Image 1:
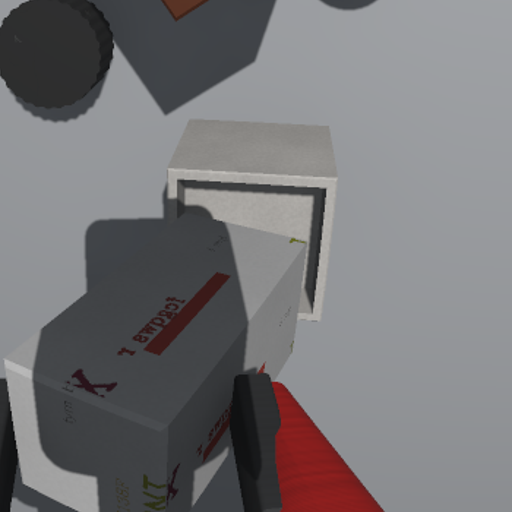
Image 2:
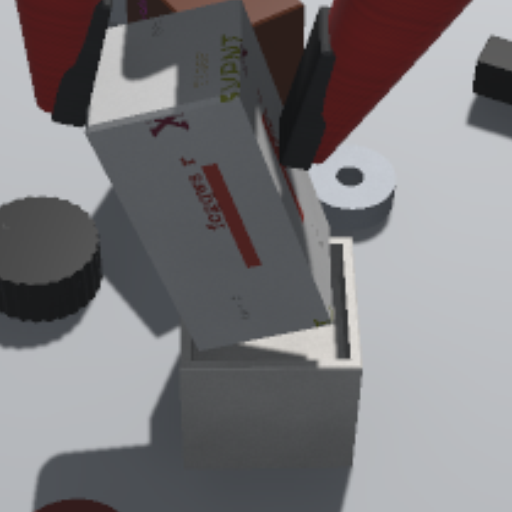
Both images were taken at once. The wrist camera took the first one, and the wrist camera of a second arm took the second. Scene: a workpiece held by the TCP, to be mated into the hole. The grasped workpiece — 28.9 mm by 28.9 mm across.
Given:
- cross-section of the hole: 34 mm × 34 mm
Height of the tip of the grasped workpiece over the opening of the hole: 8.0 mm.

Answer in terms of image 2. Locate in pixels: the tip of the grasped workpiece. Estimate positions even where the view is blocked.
(266, 289)

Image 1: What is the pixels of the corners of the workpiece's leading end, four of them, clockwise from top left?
(190, 215), (304, 242), (290, 345), (186, 315)

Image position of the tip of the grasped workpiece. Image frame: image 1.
(241, 281)

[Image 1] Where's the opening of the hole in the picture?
(248, 249)

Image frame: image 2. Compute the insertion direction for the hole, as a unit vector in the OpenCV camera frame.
[-0.07, 0.62, 0.78]

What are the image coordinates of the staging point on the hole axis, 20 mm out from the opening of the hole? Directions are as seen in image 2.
(271, 237)

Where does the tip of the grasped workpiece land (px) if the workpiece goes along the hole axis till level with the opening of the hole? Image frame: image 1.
(243, 264)

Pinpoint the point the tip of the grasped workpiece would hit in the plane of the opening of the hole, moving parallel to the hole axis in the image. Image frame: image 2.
(265, 314)

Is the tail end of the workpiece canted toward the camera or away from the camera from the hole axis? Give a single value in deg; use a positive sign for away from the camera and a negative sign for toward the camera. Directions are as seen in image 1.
-1

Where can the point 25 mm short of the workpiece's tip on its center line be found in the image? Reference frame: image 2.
(230, 208)

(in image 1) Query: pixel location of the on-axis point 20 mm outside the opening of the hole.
(241, 295)

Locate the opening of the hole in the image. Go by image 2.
(269, 300)

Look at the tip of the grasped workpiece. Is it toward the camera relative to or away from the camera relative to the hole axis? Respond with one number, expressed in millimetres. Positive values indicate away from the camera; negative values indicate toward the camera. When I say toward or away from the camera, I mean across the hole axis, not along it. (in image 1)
4.1

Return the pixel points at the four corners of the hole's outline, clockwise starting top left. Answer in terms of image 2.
(191, 243), (342, 243), (350, 359), (190, 360)

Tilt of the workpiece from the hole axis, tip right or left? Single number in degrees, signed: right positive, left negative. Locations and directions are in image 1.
18

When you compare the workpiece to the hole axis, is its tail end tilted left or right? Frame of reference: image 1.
left

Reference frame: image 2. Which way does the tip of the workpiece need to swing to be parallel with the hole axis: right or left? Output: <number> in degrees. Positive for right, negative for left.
-18

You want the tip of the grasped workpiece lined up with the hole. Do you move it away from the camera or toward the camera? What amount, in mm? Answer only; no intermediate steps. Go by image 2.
away, 4.0 mm

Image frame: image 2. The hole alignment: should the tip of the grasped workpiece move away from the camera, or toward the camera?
away
